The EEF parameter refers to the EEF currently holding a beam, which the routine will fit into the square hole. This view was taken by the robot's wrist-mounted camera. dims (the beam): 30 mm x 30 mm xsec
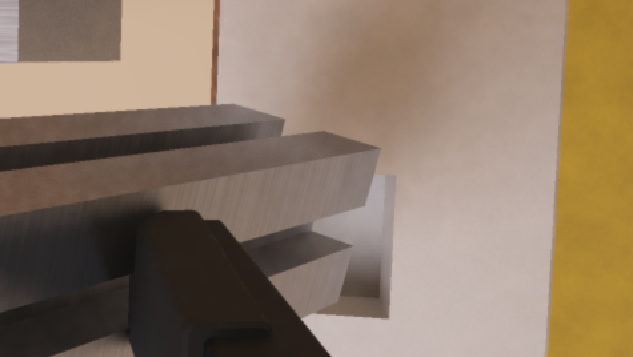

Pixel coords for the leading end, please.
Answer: [284, 200]
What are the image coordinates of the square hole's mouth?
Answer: [316, 243]
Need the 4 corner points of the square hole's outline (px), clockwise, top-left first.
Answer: [245, 168], [396, 175], [389, 319], [240, 308]
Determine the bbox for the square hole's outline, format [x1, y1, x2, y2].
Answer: [240, 168, 396, 319]
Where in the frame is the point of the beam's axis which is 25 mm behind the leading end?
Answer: [226, 213]
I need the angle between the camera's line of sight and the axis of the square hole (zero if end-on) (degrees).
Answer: 10°
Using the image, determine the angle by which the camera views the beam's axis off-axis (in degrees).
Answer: 24°
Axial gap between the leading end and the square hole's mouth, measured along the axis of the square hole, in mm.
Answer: Unclear when looking along the axis: probably 9 to 35 mm. A side view would settle it.
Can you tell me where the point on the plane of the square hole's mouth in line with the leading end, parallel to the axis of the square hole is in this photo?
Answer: [281, 184]
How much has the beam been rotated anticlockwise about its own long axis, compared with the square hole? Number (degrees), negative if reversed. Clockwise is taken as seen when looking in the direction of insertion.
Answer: -13
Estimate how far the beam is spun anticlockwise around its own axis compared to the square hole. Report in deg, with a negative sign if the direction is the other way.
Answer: -13
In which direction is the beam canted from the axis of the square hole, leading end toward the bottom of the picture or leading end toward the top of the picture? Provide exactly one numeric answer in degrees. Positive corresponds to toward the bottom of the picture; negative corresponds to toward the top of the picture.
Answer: 1
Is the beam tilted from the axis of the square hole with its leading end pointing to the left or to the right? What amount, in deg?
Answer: Right, 24°
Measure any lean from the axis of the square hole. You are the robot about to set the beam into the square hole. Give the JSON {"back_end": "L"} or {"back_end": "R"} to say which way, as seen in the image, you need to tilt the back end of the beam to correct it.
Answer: {"back_end": "R"}
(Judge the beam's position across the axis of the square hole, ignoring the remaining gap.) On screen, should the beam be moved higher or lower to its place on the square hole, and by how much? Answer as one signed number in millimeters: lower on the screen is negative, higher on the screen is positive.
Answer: -12.3 mm
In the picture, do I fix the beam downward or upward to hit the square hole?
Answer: Fix it downward in the picture.
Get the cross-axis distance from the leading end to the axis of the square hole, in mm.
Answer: 14.4 mm
